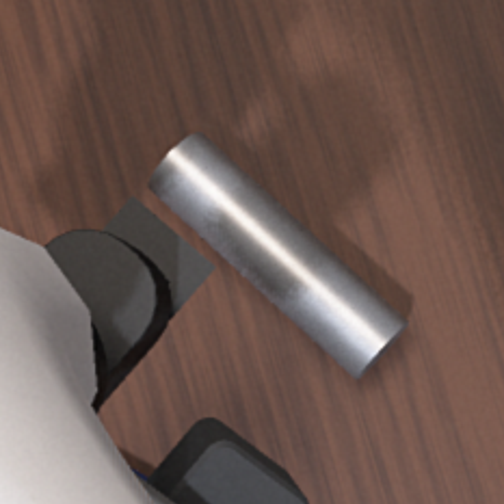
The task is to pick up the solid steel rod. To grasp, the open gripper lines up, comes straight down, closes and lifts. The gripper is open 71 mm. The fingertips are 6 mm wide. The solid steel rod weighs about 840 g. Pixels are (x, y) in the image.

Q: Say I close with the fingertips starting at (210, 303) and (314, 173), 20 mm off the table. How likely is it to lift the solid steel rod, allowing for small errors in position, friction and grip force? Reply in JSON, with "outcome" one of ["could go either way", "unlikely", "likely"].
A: {"outcome": "could go either way"}
